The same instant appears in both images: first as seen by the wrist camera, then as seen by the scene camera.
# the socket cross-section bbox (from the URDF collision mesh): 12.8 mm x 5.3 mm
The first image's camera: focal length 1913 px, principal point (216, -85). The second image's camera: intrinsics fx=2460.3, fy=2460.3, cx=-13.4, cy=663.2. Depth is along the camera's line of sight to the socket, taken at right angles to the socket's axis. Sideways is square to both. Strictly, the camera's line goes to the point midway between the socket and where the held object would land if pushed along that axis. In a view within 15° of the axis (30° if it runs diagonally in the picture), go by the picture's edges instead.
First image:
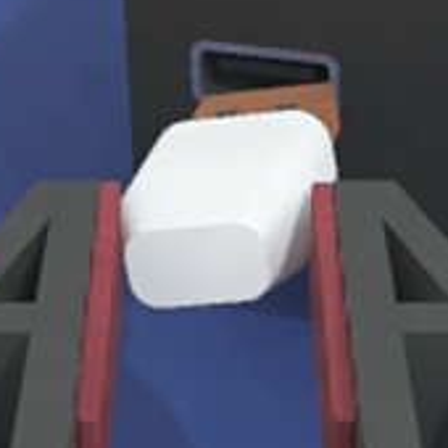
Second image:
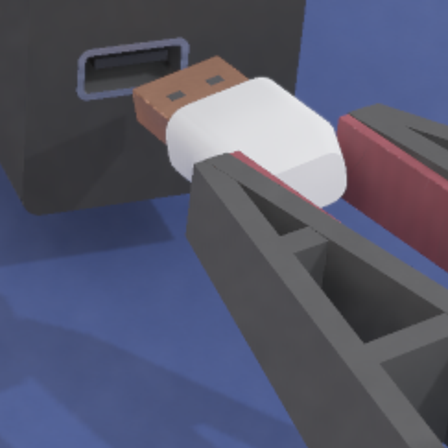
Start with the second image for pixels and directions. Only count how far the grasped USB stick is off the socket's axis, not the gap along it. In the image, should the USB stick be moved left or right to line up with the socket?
Left

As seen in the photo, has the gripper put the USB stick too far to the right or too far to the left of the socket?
It has put it too far to the right.

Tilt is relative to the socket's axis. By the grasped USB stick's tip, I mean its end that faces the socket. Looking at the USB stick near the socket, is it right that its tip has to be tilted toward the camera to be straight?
Yes

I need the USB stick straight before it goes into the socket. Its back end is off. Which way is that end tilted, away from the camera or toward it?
Toward the camera.

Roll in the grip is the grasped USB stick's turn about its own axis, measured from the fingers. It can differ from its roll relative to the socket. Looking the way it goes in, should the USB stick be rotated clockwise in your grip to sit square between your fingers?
Yes

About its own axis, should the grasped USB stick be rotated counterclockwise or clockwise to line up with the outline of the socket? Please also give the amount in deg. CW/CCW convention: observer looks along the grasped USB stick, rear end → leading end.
11° clockwise

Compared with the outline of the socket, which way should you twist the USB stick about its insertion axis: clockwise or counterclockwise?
Twist it clockwise.

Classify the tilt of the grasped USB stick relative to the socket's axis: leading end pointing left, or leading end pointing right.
Left

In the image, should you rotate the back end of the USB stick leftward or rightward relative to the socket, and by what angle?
Leftward, 10°
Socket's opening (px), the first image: (264, 80)
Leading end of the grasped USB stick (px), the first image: (271, 111)
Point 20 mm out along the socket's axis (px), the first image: (198, 188)
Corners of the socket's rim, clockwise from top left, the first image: (199, 48), (329, 63), (330, 113), (201, 97)
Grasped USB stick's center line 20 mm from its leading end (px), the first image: (228, 200)
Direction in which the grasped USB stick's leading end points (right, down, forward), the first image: [0.20, -0.26, 0.94]
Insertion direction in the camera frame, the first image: [0.31, -0.39, 0.87]
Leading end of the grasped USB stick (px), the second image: (177, 88)
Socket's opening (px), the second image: (132, 69)
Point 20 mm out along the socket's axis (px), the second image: (187, 152)
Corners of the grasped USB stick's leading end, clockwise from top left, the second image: (130, 88), (217, 54), (222, 87), (136, 121)
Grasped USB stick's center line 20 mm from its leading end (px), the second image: (253, 148)
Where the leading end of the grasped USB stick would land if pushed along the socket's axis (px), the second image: (156, 56)
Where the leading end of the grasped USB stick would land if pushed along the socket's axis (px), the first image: (295, 72)
